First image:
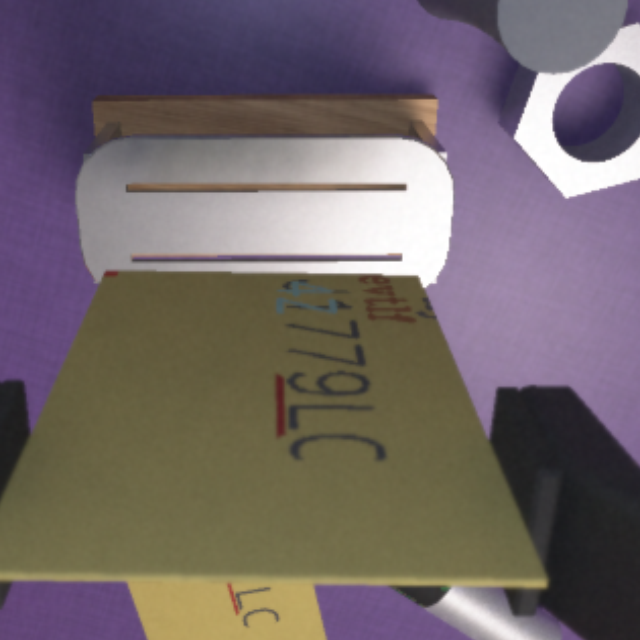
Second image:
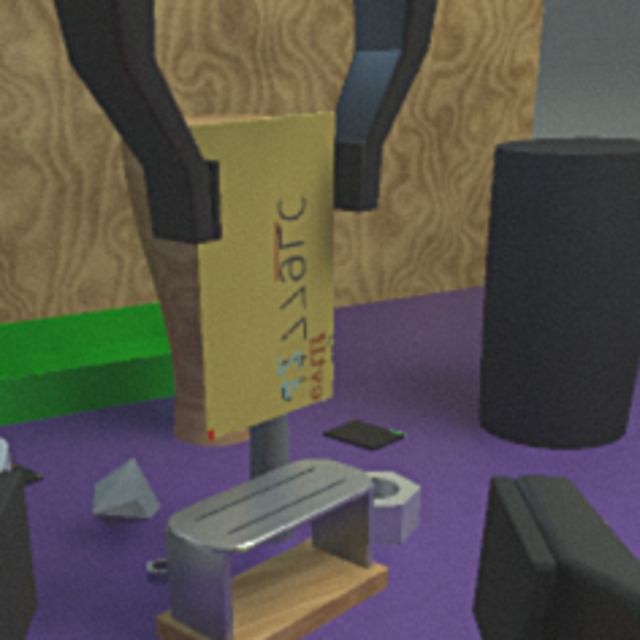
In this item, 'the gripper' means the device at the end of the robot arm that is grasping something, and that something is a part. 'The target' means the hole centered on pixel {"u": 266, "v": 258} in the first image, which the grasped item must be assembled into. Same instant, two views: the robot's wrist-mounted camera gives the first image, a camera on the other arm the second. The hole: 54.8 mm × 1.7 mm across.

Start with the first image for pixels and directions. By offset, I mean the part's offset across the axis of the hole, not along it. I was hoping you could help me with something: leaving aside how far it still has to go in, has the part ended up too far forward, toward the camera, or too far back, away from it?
forward

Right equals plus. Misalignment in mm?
-1 mm
